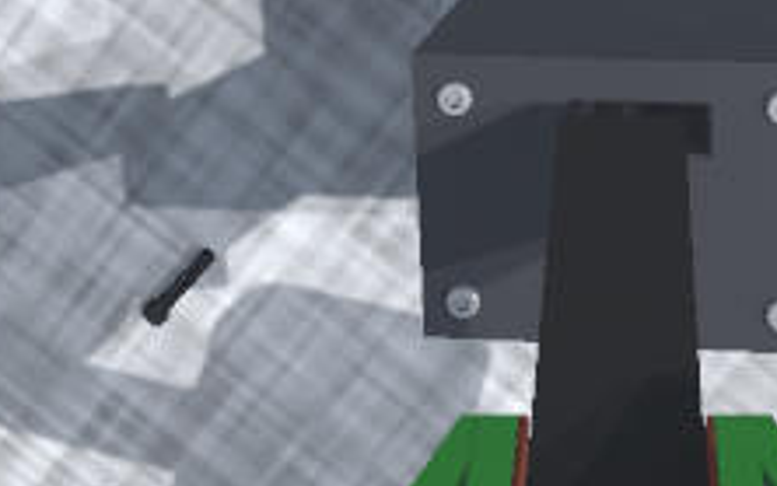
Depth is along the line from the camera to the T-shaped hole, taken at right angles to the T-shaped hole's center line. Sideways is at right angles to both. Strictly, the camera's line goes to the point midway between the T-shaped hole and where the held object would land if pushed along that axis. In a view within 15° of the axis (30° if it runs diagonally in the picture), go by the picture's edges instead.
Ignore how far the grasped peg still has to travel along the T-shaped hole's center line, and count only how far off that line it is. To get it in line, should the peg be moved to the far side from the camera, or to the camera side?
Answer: To the far side from the camera, 1.4 mm.
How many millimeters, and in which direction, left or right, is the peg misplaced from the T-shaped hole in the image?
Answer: 2.0 mm, left
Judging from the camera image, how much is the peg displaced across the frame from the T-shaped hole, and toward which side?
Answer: 2.0 mm toward the left
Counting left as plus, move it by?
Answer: -2.0 mm
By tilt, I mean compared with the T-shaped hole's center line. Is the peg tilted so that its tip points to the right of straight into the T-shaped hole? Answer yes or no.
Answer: no
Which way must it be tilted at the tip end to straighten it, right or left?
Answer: right
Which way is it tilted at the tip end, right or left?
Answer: left
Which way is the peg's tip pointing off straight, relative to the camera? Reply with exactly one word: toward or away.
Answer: toward
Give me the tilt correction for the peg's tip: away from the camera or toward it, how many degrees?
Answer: Away from the camera, 2.6°
